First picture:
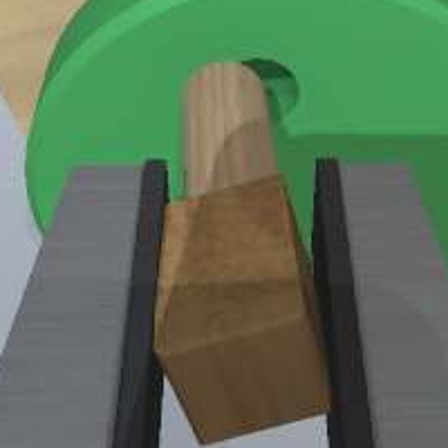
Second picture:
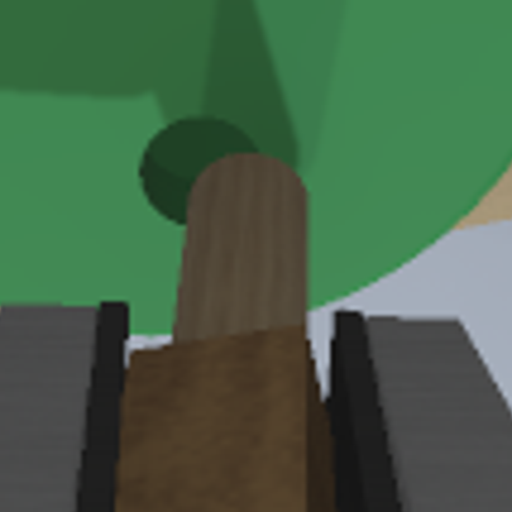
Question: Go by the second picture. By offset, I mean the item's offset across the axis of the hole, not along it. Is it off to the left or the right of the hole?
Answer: right
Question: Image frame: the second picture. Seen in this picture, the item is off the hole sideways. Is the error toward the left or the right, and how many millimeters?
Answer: Toward the right, 4.2 mm
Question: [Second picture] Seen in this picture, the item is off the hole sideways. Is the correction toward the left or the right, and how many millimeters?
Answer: Toward the left, 4.2 mm
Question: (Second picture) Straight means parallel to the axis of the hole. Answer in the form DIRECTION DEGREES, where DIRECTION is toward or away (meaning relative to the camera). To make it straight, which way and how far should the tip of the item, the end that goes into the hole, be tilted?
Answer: away 5
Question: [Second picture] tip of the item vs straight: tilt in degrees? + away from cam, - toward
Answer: -5°
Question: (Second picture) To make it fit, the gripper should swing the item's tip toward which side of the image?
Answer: Left
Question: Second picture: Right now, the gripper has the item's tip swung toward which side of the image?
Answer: Right
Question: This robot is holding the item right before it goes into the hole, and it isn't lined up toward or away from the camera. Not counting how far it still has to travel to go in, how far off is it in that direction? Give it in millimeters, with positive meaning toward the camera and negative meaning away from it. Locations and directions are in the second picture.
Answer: -1.9 mm
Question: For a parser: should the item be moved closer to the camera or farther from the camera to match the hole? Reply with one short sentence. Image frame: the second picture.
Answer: It should be moved closer to the camera.
